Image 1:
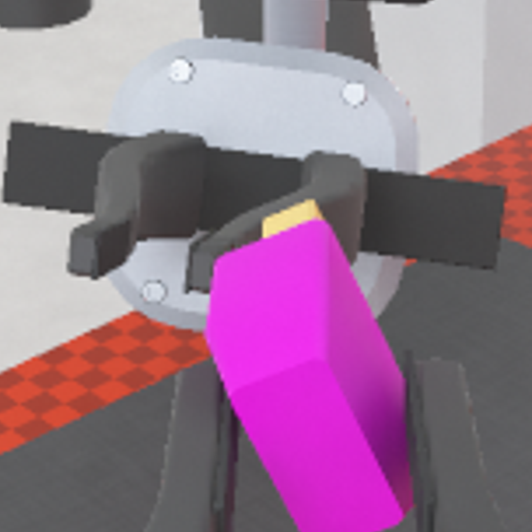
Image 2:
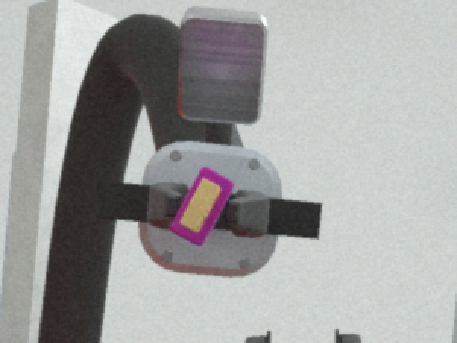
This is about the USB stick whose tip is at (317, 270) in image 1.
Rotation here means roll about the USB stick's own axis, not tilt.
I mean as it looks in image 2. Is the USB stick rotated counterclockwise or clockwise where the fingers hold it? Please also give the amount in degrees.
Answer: 23° clockwise

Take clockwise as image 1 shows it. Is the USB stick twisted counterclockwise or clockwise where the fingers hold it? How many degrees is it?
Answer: 23° counterclockwise

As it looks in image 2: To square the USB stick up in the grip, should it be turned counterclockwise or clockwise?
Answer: Counterclockwise

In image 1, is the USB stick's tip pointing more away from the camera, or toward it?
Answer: Away
